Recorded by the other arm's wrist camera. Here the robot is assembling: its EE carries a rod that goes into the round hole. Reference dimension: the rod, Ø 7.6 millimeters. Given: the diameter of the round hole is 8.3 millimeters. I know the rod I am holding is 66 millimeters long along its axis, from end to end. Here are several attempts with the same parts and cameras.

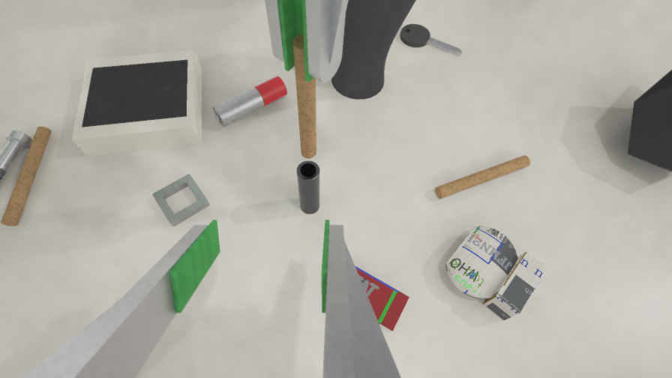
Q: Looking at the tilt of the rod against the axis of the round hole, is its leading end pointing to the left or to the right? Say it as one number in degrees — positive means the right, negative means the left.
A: 0.0

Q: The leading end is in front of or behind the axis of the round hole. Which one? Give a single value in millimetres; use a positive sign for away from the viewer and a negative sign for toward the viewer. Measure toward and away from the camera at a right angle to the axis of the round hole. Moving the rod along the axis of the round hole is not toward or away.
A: 3

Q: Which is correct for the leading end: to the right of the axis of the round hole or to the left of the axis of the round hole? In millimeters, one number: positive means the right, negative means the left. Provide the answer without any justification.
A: 1

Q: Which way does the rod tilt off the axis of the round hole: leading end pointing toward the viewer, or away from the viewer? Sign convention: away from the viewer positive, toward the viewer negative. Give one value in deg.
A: 0.0

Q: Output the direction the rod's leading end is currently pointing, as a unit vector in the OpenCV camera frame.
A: [-0.04, 0.49, 0.87]

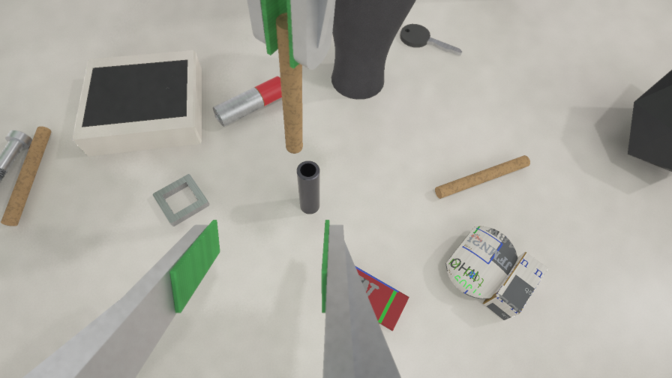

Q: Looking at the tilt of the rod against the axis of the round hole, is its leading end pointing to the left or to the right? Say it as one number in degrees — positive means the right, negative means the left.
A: -1.8

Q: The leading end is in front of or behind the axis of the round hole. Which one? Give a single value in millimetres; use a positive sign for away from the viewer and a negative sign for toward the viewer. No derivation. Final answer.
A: -3

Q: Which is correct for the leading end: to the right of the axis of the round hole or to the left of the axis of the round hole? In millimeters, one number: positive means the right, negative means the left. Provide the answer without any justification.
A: -6

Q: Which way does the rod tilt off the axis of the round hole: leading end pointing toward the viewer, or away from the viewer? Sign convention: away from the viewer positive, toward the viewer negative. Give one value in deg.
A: 1.3

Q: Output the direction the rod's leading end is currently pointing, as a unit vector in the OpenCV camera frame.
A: [-0.07, 0.47, 0.88]

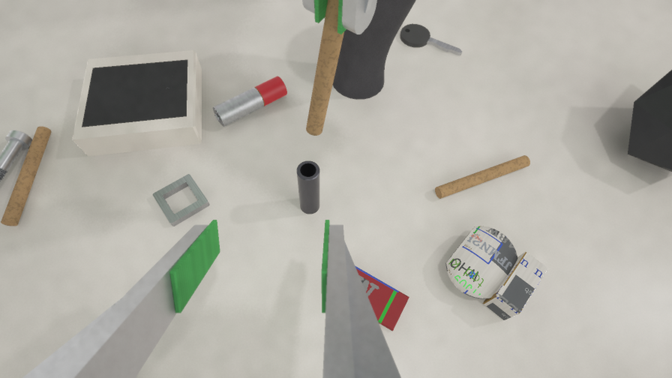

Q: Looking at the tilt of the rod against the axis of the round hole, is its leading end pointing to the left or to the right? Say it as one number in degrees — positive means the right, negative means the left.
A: -8.9

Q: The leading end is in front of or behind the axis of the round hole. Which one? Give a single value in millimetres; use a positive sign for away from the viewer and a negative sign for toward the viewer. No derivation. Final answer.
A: 5

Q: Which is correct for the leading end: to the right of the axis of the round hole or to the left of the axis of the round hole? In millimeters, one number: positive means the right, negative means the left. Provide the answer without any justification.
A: 4

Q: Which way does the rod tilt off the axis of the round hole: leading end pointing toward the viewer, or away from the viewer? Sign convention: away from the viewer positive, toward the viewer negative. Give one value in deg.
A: -7.2

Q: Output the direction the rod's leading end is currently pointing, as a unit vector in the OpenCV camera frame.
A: [-0.18, 0.59, 0.79]

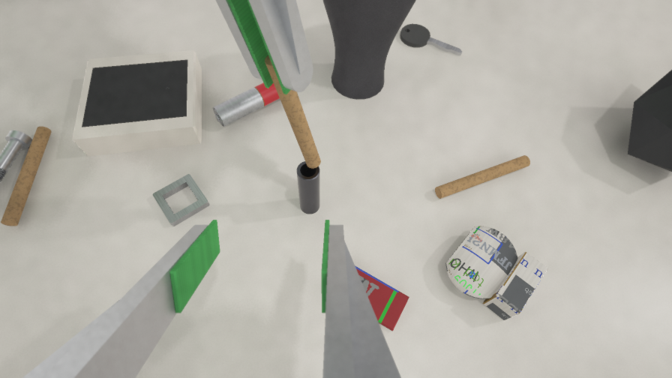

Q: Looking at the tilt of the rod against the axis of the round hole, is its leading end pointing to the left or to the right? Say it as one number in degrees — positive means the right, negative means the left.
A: 12.0

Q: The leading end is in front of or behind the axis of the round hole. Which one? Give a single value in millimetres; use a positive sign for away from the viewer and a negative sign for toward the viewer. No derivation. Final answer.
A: 4

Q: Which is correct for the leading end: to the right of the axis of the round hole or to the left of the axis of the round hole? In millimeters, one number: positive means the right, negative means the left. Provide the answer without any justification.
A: 3

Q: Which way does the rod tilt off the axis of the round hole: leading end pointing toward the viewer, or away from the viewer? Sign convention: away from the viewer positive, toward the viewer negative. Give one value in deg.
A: -4.4

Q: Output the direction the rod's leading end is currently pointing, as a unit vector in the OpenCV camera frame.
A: [0.17, 0.53, 0.83]

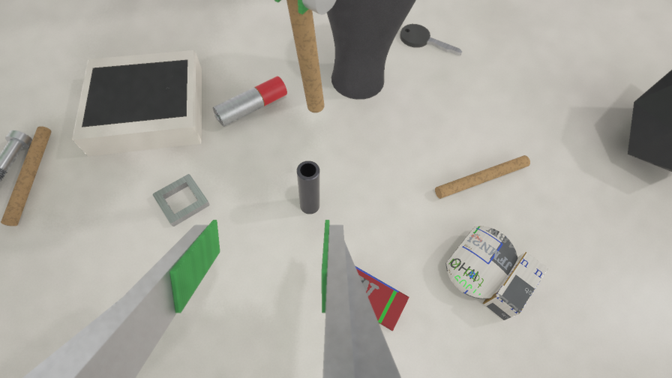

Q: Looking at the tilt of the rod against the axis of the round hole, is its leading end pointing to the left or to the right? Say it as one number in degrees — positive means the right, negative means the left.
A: 5.4

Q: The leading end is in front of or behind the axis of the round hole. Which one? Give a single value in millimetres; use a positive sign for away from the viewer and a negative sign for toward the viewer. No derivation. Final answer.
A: 10

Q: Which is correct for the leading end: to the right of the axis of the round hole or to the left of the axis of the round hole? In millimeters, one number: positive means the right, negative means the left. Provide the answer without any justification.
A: 5

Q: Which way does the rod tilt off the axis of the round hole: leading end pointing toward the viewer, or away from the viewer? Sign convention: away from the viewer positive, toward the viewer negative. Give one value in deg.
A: 4.2

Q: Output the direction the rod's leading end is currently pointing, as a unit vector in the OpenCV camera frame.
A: [0.05, 0.42, 0.91]

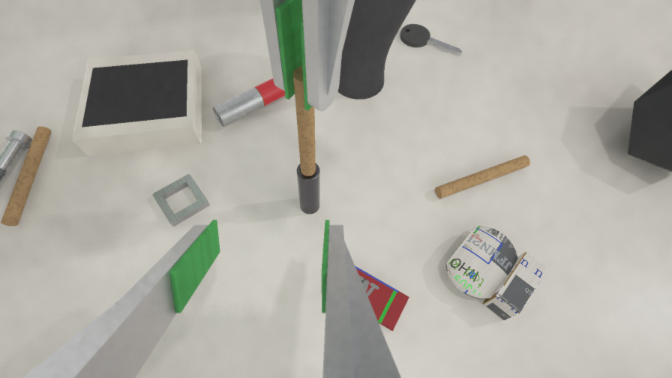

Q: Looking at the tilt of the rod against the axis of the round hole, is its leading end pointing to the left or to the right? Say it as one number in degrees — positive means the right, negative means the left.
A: 0.0

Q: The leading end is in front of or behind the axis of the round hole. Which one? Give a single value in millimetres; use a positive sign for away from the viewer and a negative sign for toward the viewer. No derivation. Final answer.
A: 0

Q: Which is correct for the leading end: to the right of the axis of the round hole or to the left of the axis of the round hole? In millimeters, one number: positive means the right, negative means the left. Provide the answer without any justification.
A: 0

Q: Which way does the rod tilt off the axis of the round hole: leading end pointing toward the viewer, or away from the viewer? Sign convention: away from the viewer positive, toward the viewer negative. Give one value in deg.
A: 0.0

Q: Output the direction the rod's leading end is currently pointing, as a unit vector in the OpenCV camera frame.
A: [-0.04, 0.49, 0.87]

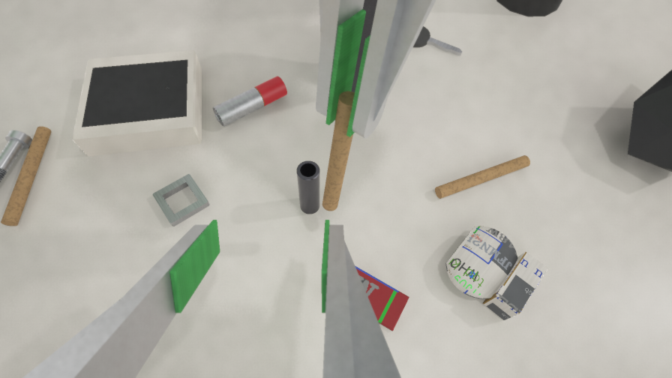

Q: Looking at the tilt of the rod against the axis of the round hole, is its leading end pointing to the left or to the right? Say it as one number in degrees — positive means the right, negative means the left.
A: -4.8

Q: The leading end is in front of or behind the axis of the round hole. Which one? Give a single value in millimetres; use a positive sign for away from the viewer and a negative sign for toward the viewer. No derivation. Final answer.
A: -21

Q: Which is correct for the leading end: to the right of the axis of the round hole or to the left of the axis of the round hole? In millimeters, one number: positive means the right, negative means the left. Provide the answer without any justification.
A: 11

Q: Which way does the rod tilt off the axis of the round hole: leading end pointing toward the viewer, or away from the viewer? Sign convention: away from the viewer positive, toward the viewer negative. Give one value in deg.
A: -7.7

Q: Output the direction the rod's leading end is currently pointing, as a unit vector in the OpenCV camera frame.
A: [-0.12, 0.60, 0.79]

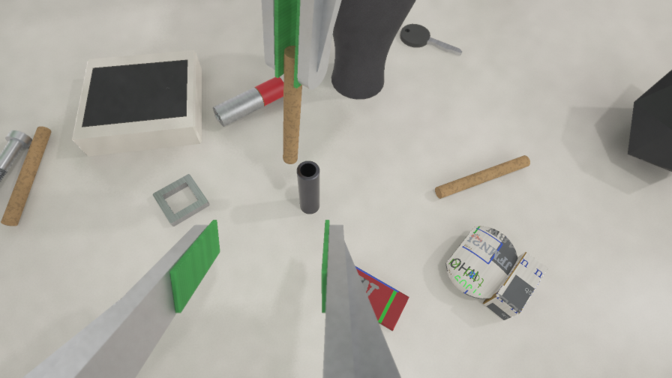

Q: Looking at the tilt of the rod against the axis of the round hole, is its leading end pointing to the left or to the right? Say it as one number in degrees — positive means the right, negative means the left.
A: -5.3

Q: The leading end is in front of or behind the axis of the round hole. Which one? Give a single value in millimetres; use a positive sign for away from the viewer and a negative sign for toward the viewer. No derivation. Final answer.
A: 8

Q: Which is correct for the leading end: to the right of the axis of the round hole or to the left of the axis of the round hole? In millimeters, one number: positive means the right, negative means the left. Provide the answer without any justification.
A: -9

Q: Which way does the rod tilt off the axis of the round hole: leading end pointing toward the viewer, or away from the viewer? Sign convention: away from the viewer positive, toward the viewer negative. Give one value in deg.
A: -3.5

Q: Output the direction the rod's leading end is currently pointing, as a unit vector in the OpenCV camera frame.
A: [-0.12, 0.54, 0.83]
